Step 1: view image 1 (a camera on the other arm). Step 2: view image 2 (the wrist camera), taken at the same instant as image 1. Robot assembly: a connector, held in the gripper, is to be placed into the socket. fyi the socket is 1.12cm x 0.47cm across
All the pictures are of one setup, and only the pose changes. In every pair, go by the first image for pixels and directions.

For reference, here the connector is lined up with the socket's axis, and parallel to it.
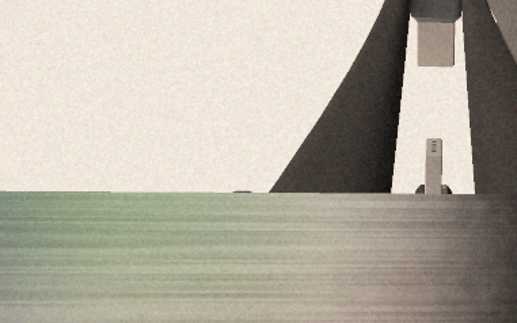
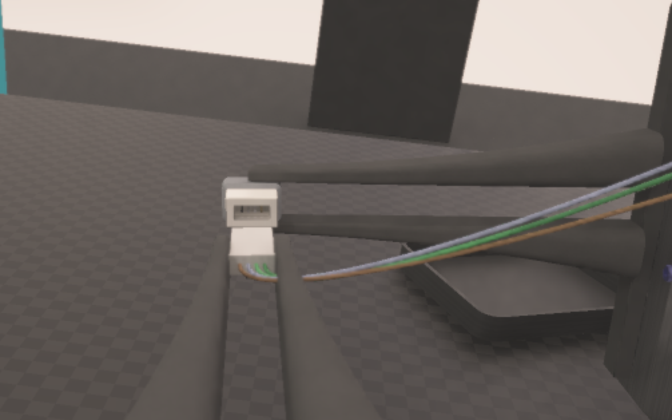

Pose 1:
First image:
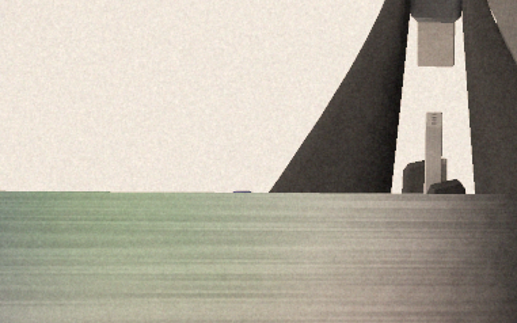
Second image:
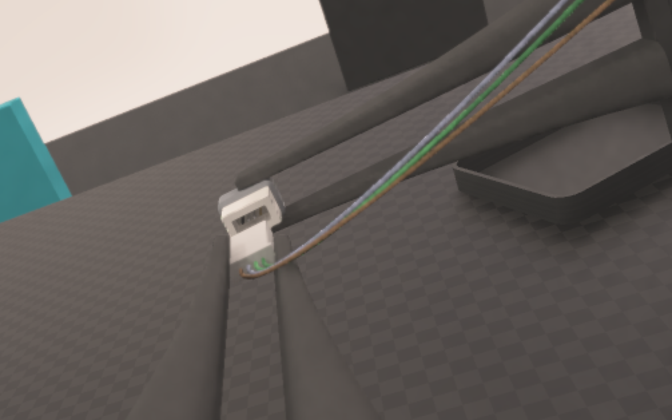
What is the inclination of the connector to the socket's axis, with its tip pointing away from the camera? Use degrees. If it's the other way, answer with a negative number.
0
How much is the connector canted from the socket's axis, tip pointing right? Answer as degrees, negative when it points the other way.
0
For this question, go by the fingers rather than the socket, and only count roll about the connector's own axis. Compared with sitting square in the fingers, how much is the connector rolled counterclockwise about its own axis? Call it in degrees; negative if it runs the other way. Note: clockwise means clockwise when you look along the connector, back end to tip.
27
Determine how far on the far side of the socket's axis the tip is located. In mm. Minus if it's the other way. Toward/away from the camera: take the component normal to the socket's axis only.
0.0
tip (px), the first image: (433, 119)
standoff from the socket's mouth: 17.0 mm
